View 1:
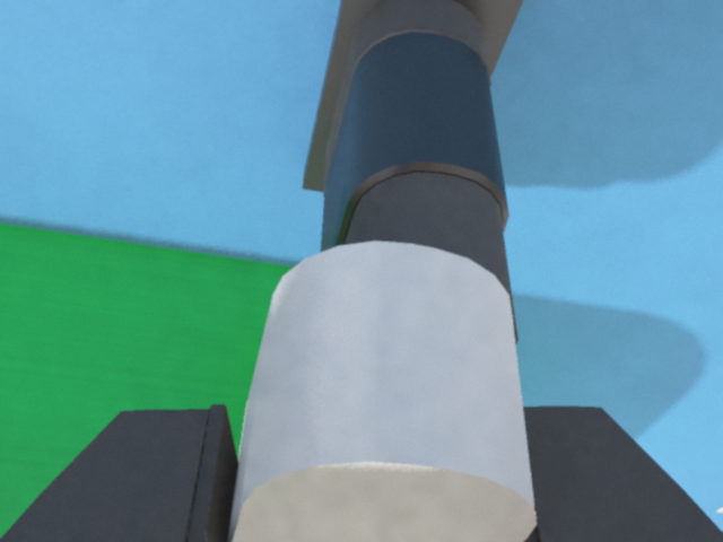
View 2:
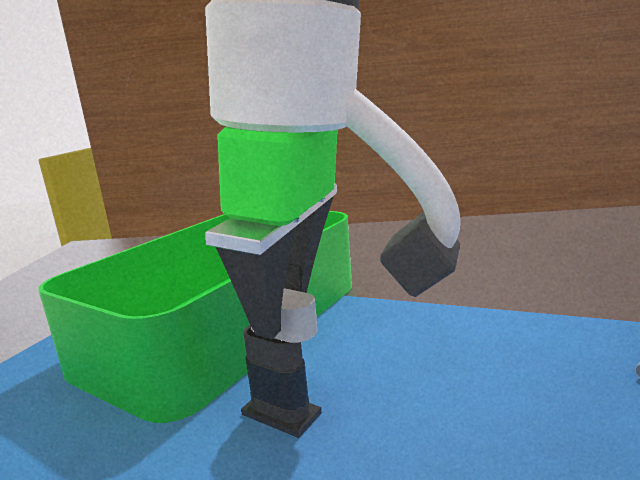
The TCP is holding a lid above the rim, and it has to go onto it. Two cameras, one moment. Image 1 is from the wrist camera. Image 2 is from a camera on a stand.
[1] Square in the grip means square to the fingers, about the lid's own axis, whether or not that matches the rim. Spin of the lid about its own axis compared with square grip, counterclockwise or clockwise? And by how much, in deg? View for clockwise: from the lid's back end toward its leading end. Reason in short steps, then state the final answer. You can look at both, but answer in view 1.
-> Across its leading end, its midline runs from (258, 354) to (466, 386)
Square in the fingers, that would run from (258, 367) to (472, 373)
So it's rolled about 14° clockwise
Answer: clockwise, 14°
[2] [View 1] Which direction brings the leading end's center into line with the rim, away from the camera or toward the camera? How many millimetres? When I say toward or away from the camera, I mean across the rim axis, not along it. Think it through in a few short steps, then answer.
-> View 1: leading end at (365, 370), rim at (406, 392)
View 2: leading end at (283, 329), rim at (271, 333)
Let g be the gap along the axis, d the offset away from view 1's camera, and s the offset to the right in view 1
s ≈ -4.1 mm
In view 1 it looks -2.1 mm out along the axis: 0.87 g + 0.5 d + 0.02 s = -2.1
In view 2 it looks 6.8 mm across the axis (right is positive): -0.88 d - 0.47 s = 6.8
Solving: g = 0.9 mm, d = -5.5 mm
Answer: away, 5.5 mm
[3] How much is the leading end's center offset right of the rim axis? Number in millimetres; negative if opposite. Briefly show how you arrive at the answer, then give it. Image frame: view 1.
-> Leading end at (365, 370), rim at (406, 392)
Gap along the axis ≈ 0.8 mm
Pushed straight on, it lands at (365, 363)
Its miss has a component of 41.2 px left
Scale that way ≈ 10.01 px/mm
Offset = 41.2 / 10.01 = 4.1 mm
Answer: -4.1
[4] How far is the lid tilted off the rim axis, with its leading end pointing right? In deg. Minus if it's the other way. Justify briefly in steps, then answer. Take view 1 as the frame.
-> Leading end at (365, 370)
10 mm back along its center line: (361, 468)
If it were straight, that would be at (363, 468)
The difference has a component of 1.9 px left
At about 11.37 px/mm, that's 1.9 / 11.37 = 0.2 mm
Its back end leans asin(0.2 / 10) = 1° that way, so its leading end points right
Answer: 1
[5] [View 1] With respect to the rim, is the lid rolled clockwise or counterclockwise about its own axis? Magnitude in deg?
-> clockwise, 1°
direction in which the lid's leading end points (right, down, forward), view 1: [0.03, -0.77, 0.64]
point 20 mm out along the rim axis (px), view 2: (266, 298)
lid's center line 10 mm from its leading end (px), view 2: (281, 311)
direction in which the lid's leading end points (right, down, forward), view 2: [0.07, 0.95, 0.29]
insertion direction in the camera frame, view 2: [0.08, 0.95, 0.31]
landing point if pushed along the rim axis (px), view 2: (283, 330)
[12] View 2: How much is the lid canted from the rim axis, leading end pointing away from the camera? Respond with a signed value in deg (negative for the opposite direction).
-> -1
